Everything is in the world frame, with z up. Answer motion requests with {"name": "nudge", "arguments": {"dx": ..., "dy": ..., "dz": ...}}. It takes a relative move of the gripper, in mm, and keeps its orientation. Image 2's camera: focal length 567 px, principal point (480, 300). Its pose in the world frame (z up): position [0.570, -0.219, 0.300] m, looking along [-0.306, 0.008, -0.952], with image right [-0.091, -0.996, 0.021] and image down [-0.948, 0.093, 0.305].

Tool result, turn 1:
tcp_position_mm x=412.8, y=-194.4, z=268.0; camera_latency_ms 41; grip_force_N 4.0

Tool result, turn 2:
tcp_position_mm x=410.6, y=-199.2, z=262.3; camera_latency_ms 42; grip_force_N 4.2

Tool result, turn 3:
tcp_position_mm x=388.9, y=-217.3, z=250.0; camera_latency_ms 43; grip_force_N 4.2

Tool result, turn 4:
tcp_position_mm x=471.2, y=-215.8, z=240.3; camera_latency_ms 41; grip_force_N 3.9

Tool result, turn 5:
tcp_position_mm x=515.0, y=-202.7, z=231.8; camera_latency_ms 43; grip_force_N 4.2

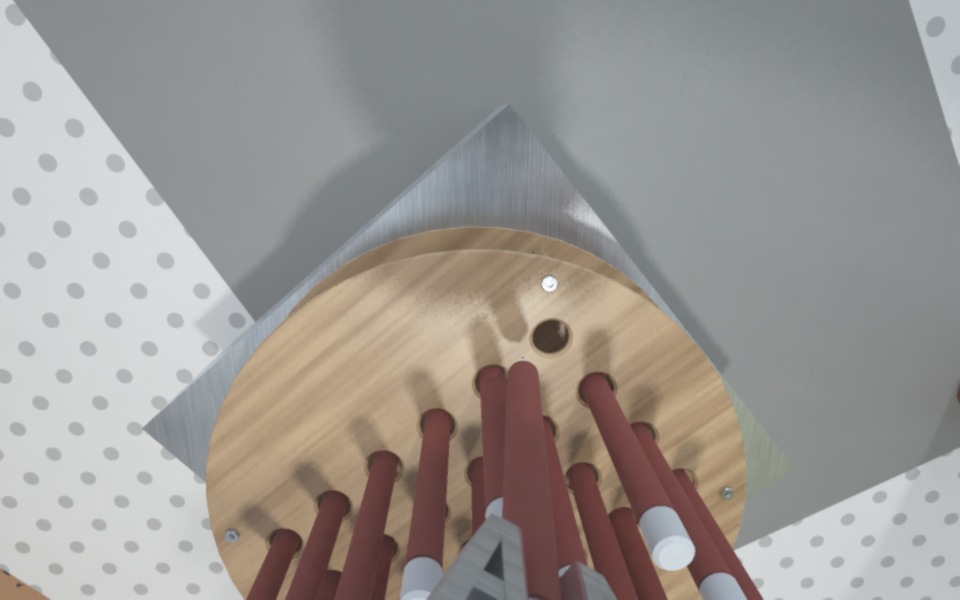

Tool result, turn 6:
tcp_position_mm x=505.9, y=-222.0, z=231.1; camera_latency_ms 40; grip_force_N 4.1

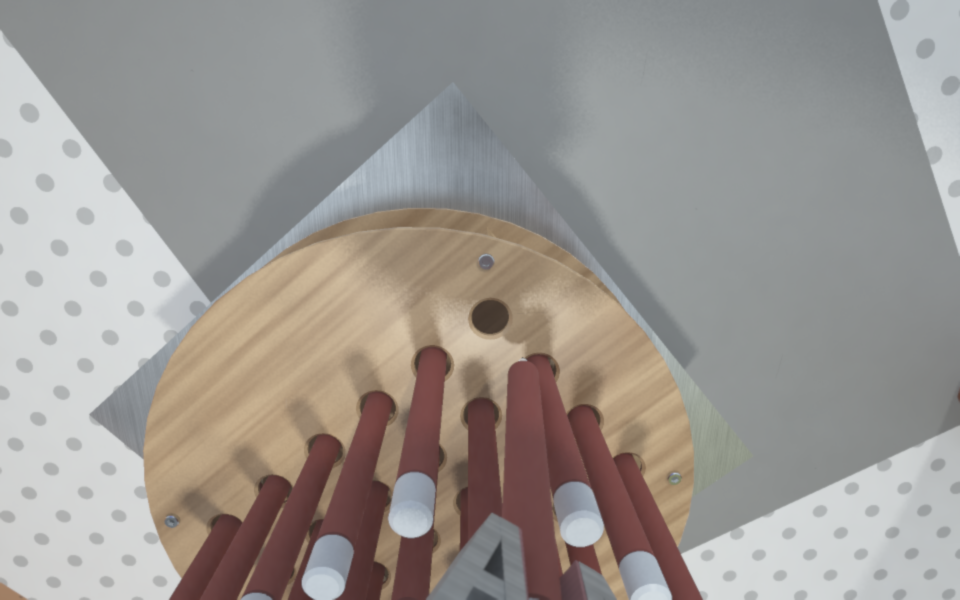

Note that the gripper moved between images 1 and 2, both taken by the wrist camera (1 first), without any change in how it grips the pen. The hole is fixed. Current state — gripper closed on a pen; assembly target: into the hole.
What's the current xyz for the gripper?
x=505.9, y=-222.0, z=231.1
